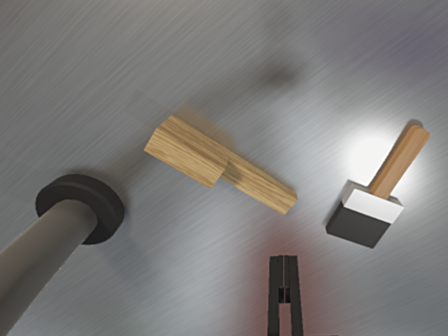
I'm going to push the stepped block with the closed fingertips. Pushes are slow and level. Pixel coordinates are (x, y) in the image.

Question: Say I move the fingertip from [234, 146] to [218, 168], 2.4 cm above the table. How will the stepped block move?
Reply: It slides, and turns clockwise by about 20° (seen from above).
